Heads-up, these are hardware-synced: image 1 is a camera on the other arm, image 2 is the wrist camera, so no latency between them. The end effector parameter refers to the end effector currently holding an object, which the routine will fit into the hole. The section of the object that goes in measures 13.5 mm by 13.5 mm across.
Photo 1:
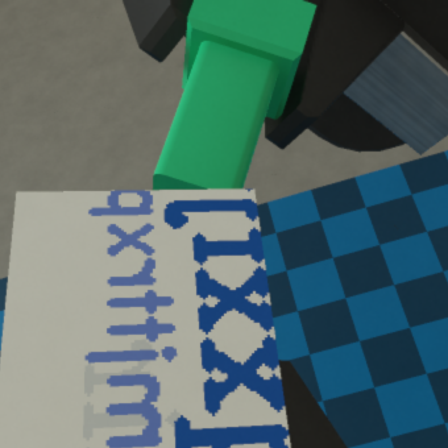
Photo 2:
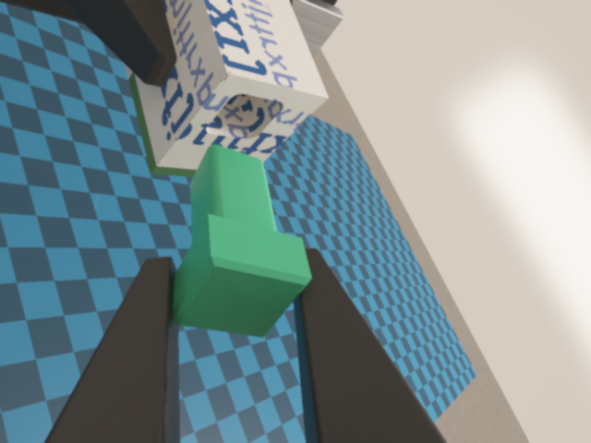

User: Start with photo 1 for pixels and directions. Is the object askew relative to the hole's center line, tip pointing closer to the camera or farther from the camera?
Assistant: Farther
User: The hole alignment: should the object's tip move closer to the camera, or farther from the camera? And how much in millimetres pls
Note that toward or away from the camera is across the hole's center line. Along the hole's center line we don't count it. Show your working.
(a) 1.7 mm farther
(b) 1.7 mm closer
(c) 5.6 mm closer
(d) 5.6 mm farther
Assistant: Photo 1: tip at (193, 204), hole at (157, 249)
Photo 2: tip at (226, 174), hole at (245, 118)
Let g be the gap along the axis, d the offset away from photo 1's camera, and s the offset to the right in photo 1
s ≈ 5.7 mm
In photo 1 it looks 7.0 mm out along the axis: 0.79 g - 0.61 d + 0.02 s = 7.0
In photo 2 it looks 10.7 mm out along the axis: 0.83 g + 0.38 d - 0.4 s = 10.7
Solving: g = 13.1 mm, d = 5.6 mm
So: c
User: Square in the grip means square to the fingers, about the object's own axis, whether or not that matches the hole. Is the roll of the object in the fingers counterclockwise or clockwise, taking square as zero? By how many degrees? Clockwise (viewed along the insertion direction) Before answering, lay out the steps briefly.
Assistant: Across its tip, its midline runs from (152, 191) to (233, 217)
Square in the fingers, that would run from (157, 184) to (227, 223)
So it's rolled about 26° clockwise
So: Clockwise, 26 deg
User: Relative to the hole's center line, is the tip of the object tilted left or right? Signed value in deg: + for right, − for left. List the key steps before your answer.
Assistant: Tip at (193, 204)
30 mm back along its center line: (243, 54)
If it were straight, that would be at (183, 78)
The difference has a component of 58.9 px right
At about 5.65 px/mm, that's 58.9 / 5.65 = 10.4 mm
Its tail end leans asin(10.4 / 30) = 20° that way, so its tip points left
So: -20
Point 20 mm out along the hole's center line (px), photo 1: (153, 147)
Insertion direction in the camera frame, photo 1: [0.09, 0.85, -0.52]
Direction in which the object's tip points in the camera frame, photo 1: [-0.27, 0.91, -0.31]
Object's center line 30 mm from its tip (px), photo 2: (237, 274)
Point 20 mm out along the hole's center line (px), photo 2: (268, 190)
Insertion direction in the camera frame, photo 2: [-0.30, -0.89, 0.35]
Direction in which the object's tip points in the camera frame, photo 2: [-0.17, -0.69, 0.70]
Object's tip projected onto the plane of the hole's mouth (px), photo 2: (213, 127)
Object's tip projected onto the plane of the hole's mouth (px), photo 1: (198, 270)
